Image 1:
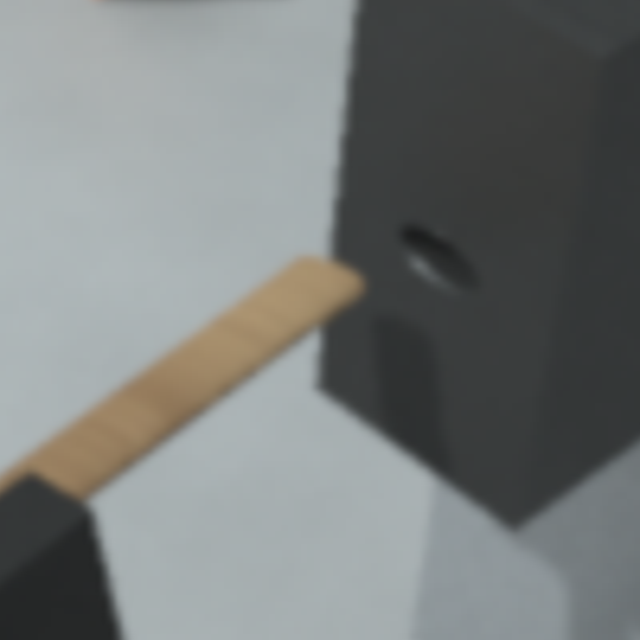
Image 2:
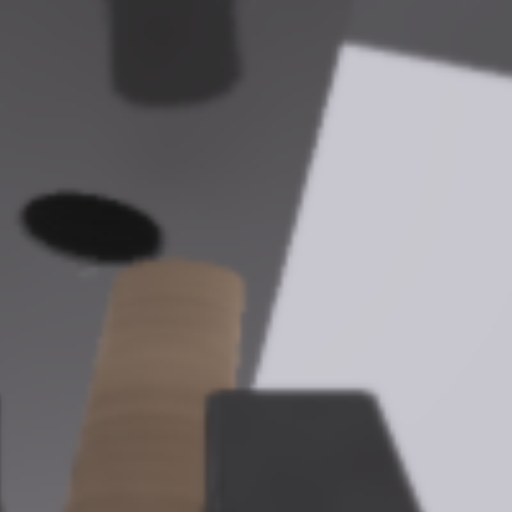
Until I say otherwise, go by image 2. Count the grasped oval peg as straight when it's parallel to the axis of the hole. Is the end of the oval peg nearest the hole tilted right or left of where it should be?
right
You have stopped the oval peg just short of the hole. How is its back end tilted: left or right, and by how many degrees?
Left, 4°
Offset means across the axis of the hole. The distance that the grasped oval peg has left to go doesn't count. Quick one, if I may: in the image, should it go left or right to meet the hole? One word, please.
left
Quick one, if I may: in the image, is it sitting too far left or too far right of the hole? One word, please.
right
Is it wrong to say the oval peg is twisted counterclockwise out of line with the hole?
No
